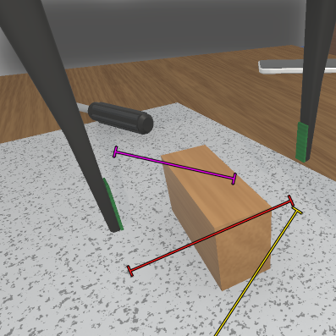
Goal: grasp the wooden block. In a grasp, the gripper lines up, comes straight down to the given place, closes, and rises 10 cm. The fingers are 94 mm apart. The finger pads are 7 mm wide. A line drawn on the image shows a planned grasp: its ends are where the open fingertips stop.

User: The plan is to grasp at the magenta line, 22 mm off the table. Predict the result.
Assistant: A finger catches its edge, and pushes it aside.
